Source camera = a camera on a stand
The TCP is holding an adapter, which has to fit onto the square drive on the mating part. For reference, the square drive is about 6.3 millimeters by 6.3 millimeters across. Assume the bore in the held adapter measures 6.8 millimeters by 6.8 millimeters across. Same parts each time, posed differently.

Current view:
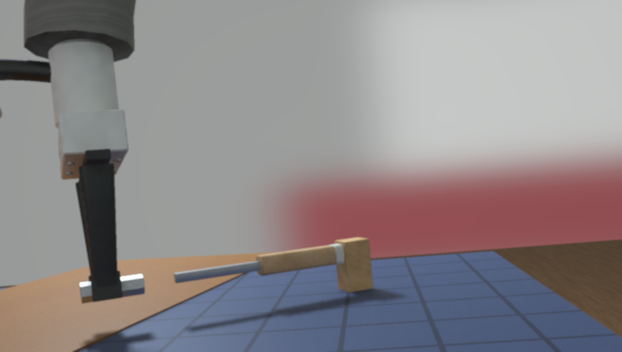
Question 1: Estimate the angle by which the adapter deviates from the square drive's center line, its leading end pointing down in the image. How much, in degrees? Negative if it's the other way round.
0
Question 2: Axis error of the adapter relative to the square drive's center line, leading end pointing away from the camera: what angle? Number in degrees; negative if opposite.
0
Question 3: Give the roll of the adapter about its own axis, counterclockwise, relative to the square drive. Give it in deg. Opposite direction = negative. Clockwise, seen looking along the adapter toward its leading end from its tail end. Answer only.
-13

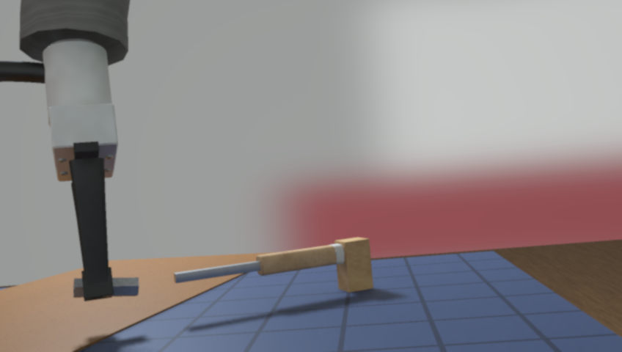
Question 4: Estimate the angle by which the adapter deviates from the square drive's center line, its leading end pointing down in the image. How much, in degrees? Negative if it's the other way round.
7
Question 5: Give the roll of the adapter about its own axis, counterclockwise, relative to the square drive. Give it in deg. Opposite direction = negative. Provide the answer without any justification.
13

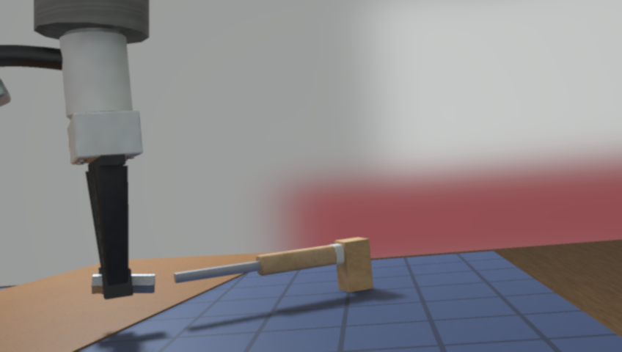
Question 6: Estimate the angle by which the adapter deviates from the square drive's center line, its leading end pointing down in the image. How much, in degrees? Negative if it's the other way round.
8
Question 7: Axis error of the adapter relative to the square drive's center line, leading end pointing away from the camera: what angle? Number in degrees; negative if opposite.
-10
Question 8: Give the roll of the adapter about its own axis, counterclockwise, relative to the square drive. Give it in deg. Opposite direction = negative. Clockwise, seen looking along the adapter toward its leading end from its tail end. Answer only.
0

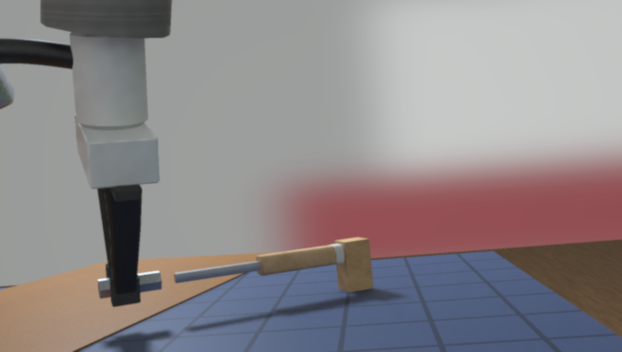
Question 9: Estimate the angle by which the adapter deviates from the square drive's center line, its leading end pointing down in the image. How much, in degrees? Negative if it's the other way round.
0
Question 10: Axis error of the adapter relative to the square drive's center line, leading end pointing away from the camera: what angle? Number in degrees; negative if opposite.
0
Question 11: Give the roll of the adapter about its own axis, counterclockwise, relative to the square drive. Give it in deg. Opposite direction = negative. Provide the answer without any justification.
0

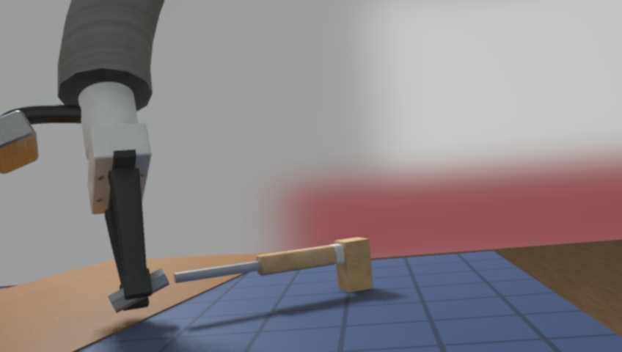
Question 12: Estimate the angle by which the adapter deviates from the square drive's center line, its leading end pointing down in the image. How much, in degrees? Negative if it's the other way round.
-20
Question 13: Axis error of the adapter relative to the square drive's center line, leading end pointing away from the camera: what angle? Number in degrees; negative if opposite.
-6
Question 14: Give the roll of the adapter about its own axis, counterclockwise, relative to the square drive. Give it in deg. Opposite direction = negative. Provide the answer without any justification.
28

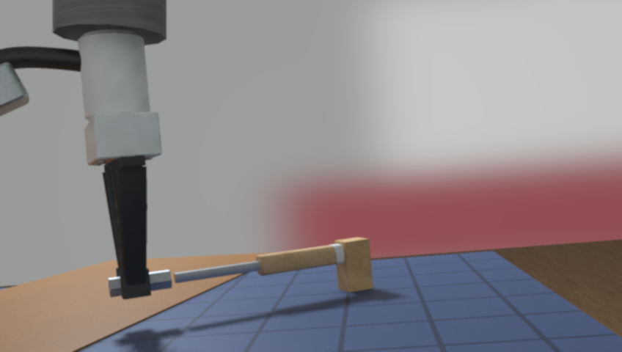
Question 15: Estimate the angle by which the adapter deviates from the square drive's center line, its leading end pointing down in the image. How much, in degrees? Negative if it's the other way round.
0
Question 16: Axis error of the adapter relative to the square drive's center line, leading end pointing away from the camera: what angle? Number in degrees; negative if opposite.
0
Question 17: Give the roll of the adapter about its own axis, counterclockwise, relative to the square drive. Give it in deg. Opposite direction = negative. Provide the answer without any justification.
0

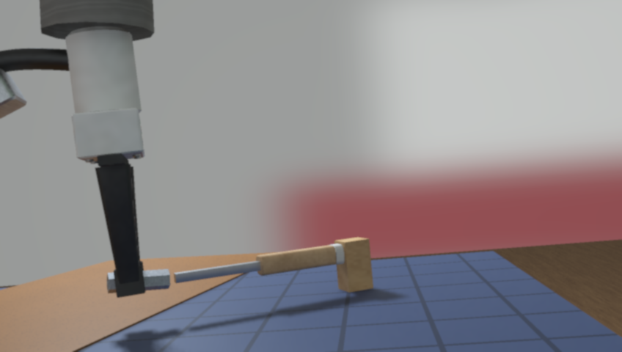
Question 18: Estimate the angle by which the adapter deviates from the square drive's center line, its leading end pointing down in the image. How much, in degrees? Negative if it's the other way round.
4
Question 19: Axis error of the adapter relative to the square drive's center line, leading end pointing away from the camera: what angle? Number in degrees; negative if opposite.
1
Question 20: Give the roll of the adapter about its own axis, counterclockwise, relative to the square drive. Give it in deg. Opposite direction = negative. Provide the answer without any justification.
30

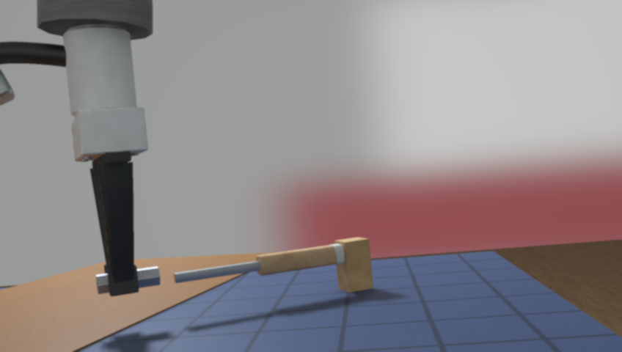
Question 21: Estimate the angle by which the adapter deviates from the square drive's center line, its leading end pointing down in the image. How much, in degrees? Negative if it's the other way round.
0
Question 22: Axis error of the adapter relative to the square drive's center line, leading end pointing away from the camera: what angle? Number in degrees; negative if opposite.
0
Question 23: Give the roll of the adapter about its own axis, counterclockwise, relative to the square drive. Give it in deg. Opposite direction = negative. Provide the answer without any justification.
0
